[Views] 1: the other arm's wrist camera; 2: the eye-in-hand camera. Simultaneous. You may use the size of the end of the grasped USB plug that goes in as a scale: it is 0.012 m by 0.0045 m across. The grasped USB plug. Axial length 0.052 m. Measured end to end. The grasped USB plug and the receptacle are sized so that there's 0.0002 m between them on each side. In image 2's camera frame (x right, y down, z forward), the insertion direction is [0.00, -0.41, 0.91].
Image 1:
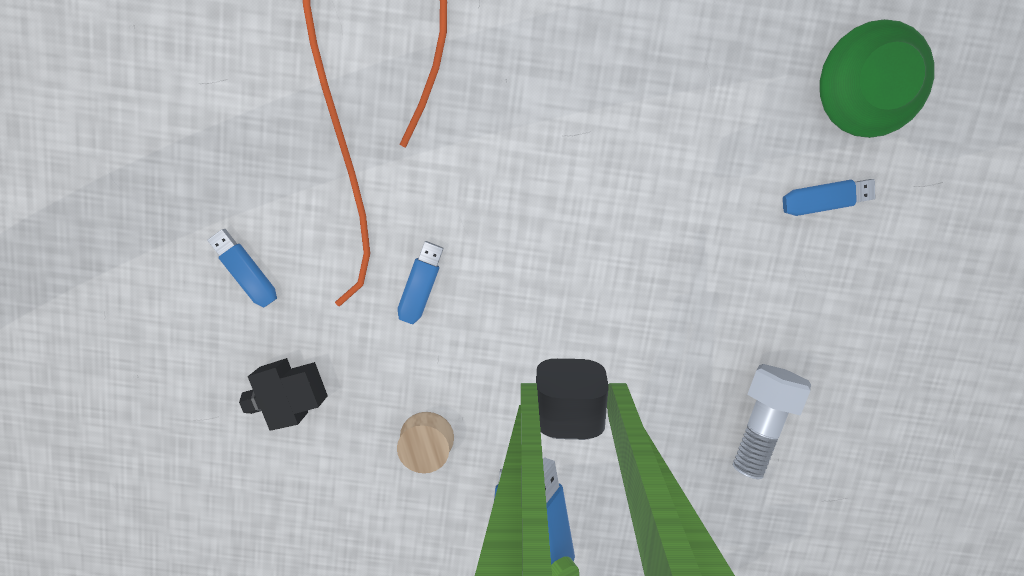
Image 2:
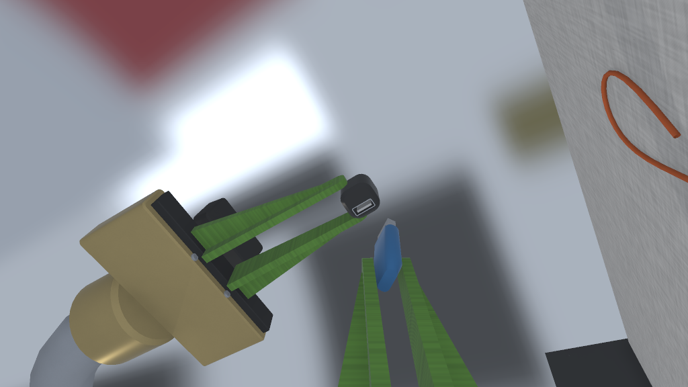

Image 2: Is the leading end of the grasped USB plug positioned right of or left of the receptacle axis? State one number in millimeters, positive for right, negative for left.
10
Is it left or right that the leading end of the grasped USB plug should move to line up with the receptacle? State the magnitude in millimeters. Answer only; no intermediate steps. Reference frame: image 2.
Left, 10 mm
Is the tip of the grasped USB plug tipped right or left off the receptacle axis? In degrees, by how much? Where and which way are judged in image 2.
Right, 4 degrees
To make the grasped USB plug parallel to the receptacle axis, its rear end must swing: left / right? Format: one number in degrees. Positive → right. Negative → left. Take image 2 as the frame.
4
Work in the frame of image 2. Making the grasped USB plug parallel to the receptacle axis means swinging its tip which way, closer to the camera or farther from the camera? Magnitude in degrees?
Closer, 9 degrees
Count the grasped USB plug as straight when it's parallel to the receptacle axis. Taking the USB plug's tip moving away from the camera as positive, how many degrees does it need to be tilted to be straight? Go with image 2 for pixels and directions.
-9°
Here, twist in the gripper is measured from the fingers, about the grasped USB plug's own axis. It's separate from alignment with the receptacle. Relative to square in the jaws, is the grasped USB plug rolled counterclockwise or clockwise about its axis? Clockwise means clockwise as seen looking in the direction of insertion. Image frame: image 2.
Clockwise
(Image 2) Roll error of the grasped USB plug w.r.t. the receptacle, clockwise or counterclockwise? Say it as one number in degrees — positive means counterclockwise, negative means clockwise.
32
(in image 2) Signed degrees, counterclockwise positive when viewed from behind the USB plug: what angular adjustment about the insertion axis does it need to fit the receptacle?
-32
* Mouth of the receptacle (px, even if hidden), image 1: (557, 421)
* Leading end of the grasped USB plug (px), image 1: (540, 469)
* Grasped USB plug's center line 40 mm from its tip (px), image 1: (556, 553)
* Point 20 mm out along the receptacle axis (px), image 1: (554, 472)
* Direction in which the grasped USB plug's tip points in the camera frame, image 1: [-0.17, -0.90, -0.40]
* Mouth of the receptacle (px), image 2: (363, 207)
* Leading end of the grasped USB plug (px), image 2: (386, 229)
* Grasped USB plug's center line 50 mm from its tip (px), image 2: (387, 277)
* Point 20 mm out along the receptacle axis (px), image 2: (365, 223)
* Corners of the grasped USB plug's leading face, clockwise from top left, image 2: (387, 217), (395, 221), (385, 240), (377, 237)
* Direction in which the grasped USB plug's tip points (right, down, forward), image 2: [0.10, -0.28, 0.95]
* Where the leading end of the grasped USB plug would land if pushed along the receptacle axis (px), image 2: (381, 205)
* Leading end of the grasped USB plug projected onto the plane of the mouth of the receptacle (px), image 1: (542, 402)
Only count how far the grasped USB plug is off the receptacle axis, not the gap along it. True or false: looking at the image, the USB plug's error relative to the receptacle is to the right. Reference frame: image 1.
False
